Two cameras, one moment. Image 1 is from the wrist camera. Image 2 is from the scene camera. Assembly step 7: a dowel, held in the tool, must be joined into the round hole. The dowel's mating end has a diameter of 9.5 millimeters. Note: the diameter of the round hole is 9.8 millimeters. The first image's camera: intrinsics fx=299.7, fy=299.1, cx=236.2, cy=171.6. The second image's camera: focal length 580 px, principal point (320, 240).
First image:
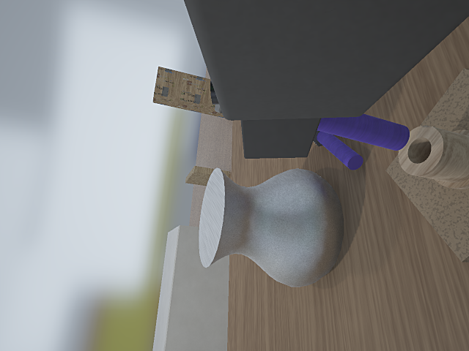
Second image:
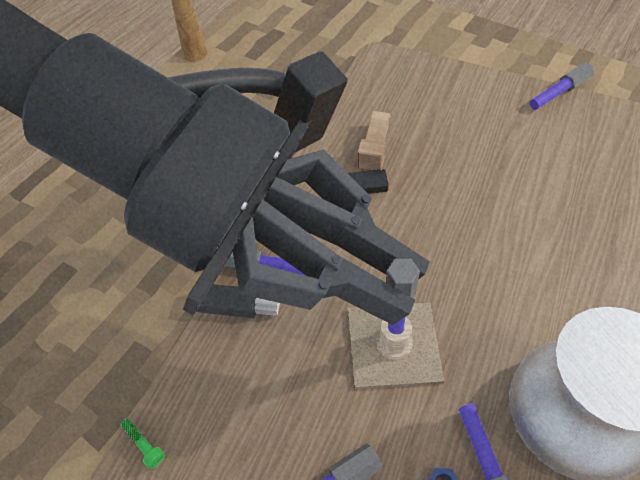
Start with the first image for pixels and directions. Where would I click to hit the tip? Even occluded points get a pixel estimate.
(398, 137)

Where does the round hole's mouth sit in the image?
(419, 150)

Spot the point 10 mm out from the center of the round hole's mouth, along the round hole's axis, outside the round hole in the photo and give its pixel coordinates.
(397, 145)

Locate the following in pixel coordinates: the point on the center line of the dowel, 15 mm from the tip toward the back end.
(365, 128)

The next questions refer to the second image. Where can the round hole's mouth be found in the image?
(396, 327)

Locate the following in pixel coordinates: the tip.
(395, 327)

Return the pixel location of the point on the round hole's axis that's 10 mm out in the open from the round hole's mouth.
(397, 319)

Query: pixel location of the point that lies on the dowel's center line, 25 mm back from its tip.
(398, 308)

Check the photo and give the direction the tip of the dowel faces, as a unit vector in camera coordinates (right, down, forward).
[0.06, 0.54, 0.84]

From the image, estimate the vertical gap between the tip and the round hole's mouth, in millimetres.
8 mm

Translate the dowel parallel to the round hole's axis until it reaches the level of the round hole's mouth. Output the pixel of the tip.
(394, 333)

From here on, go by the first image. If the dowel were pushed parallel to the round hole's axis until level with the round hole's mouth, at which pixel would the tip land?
(415, 141)

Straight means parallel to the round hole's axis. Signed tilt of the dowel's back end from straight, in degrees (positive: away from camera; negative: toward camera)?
+1.8°

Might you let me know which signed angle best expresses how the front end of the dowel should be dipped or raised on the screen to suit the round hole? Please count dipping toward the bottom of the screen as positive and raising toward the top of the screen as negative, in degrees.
-1.7°

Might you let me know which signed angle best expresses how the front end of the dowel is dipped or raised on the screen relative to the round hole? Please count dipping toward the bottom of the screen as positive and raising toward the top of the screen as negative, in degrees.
+1.7°

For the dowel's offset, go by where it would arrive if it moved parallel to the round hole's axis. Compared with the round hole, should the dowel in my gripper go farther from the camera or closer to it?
It should go closer to the camera.

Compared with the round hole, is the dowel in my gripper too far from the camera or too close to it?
It's too far from the camera.

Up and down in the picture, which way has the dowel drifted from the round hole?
Up

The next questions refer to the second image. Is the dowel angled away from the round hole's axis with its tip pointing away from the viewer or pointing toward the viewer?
away
